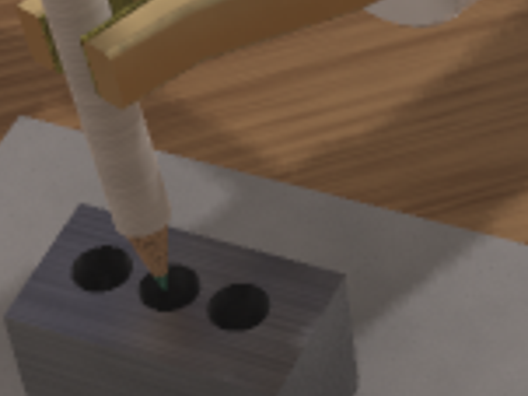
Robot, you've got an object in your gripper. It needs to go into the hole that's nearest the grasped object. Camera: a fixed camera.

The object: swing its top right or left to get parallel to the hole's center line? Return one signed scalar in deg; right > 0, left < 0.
5
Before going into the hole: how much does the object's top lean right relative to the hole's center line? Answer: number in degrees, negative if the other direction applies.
-5
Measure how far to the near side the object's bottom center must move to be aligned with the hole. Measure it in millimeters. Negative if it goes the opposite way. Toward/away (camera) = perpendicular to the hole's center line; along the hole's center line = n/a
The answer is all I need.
0
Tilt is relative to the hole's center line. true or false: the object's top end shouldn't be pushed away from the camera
true
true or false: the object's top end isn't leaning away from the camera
false
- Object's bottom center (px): [165, 288]
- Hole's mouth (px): [169, 287]
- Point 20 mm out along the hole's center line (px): [157, 231]
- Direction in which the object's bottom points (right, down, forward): [0.21, 0.74, 0.64]
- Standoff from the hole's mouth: 0 mm
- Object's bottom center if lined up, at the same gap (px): [169, 287]
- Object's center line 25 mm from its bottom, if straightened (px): [151, 217]
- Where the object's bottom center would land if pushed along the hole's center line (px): [165, 289]
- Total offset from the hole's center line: 1 mm
